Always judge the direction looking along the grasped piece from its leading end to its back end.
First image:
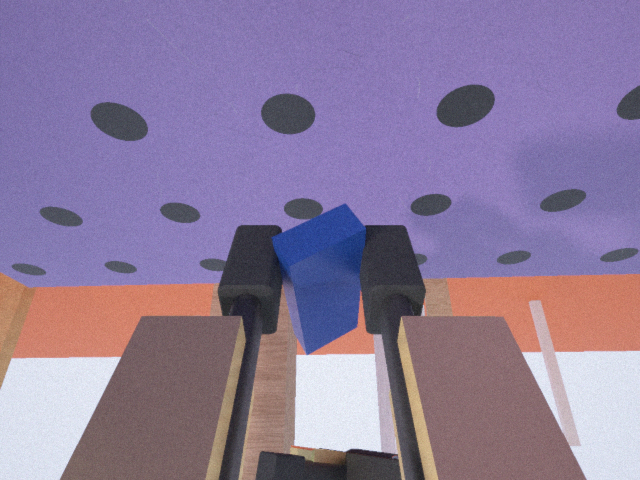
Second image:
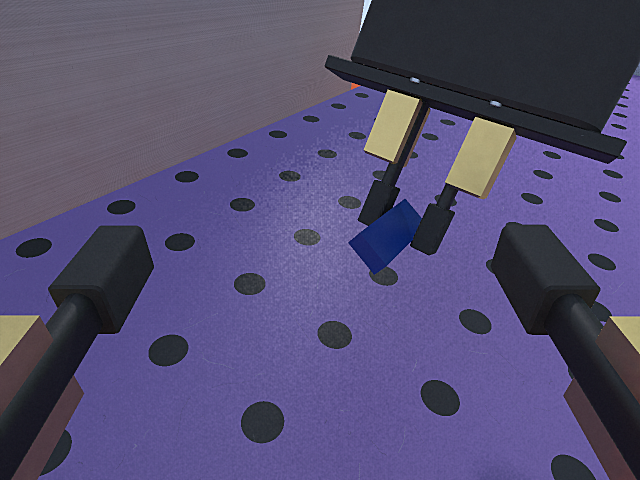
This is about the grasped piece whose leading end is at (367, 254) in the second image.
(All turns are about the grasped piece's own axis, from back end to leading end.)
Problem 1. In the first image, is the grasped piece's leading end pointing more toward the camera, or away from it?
Away
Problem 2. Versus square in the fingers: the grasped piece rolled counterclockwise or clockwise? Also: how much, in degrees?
30° clockwise
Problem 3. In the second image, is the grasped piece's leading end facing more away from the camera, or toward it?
Toward
